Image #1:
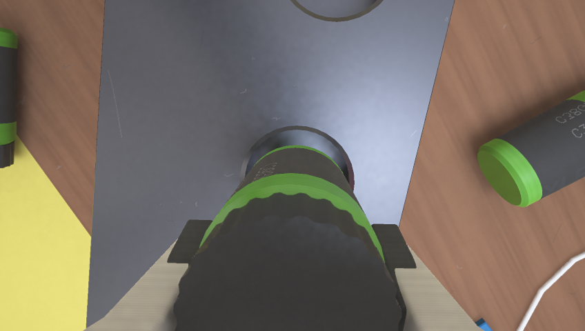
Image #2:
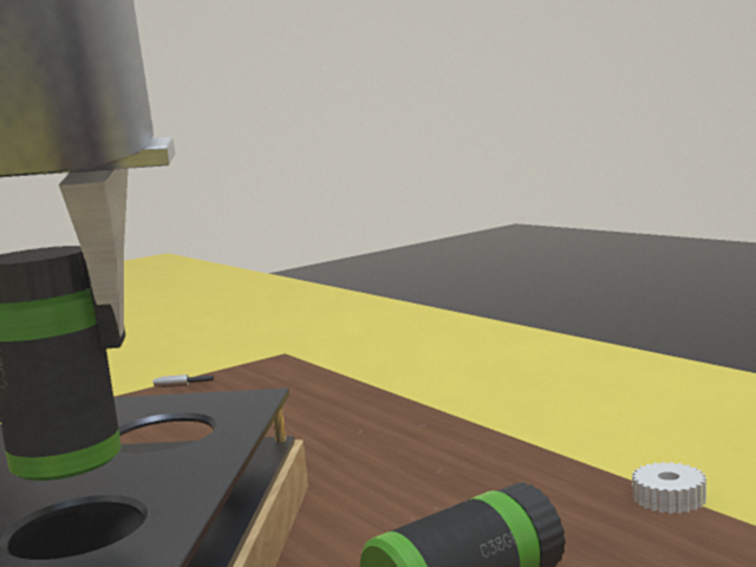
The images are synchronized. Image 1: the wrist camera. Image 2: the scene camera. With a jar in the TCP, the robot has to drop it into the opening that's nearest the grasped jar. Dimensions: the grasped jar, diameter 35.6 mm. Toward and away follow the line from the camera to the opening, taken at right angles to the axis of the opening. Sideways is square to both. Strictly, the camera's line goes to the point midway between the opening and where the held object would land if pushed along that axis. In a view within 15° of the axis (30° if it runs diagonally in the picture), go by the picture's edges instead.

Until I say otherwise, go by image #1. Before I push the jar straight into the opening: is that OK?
Yes. It's lined up and straight, so push it straight in.
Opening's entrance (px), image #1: [296, 183]
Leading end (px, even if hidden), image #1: [296, 195]
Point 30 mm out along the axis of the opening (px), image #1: [295, 205]
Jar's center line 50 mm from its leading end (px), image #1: [291, 262]
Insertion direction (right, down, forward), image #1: [0.03, -0.19, 0.98]
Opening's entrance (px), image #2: [75, 525]
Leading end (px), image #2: [66, 461]
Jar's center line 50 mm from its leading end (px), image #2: [42, 314]
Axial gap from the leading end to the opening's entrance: 22.1 mm
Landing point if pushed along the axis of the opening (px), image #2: [76, 523]
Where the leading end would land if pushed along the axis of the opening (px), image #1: [296, 180]
